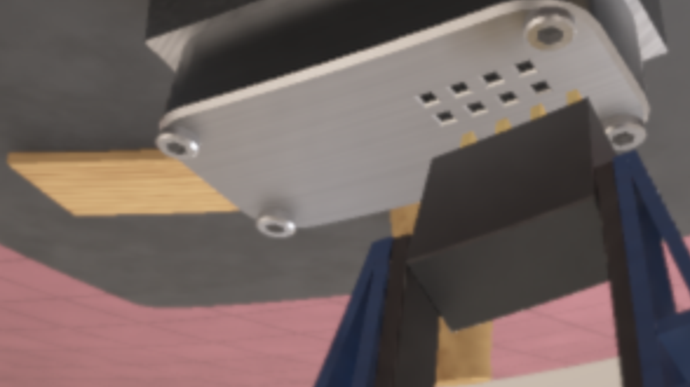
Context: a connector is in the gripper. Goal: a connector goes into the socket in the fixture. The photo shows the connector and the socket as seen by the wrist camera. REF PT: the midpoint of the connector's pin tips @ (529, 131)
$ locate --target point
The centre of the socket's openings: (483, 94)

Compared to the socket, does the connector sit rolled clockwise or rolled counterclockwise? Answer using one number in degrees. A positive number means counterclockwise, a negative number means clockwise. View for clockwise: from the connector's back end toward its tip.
0
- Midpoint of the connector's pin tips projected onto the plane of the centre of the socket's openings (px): (527, 83)
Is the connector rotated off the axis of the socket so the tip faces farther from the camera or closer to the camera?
Farther
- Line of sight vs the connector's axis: 29°
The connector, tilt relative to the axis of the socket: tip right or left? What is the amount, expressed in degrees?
3° right
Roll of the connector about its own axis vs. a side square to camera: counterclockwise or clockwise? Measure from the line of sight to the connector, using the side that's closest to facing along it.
Counterclockwise
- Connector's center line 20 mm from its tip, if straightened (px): (532, 262)
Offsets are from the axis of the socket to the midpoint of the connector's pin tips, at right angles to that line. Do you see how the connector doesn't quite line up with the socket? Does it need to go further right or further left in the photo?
It needs to go further left.
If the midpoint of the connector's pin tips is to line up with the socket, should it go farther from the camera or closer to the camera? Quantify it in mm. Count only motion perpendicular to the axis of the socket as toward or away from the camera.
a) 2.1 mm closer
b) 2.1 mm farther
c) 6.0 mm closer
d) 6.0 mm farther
b
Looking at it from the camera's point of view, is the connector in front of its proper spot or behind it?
front
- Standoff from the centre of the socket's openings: 8.4 mm
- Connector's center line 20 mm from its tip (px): (523, 214)
